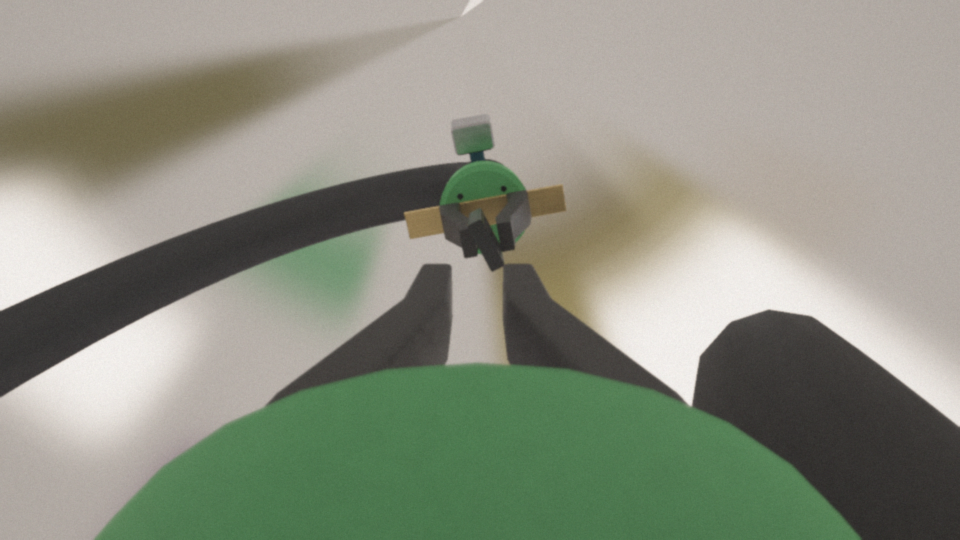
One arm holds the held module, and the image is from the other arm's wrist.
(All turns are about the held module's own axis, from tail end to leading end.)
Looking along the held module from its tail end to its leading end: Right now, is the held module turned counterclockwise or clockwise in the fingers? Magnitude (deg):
17.4° clockwise
